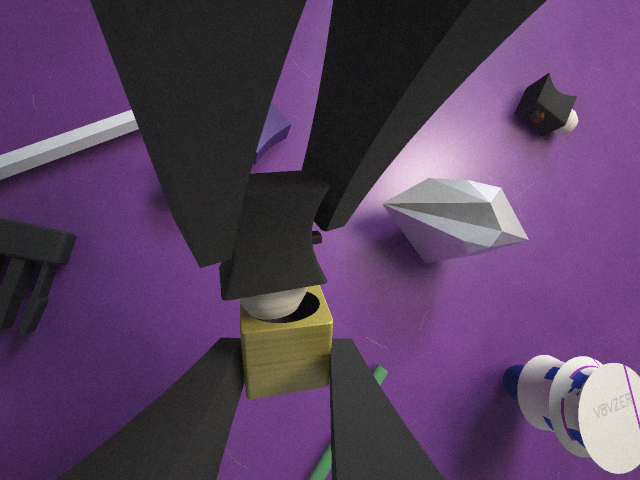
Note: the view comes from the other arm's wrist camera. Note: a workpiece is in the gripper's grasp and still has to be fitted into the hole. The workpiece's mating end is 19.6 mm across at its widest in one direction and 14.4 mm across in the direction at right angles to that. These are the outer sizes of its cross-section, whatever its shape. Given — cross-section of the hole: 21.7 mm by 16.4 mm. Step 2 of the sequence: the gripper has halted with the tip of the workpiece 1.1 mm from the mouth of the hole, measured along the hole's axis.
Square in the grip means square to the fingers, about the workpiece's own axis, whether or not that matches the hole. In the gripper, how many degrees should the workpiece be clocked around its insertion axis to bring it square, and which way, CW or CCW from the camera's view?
21° CCW
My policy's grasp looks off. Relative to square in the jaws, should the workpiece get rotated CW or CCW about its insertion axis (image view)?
CCW
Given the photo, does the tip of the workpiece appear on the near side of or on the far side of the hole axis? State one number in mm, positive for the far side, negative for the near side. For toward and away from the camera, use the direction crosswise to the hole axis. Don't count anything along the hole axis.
-2
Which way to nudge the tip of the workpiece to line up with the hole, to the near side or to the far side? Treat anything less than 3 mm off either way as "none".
none
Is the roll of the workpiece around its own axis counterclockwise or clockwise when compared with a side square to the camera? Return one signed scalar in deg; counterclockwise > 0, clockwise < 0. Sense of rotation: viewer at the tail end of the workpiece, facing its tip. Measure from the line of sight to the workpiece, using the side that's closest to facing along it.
8
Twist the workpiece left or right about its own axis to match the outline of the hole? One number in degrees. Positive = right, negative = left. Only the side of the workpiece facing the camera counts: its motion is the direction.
-6
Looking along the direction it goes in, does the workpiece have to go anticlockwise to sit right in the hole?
No
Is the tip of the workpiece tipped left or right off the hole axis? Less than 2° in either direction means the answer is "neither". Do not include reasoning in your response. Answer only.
neither
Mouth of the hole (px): [284, 304]
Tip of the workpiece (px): [273, 306]
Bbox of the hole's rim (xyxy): [247, 288, 319, 323]
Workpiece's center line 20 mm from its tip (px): [269, 245]
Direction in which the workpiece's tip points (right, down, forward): [-0.01, 0.90, 0.43]
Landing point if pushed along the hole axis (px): [273, 309]
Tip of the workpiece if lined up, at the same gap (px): [284, 301]
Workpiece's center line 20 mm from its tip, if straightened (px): [271, 245]
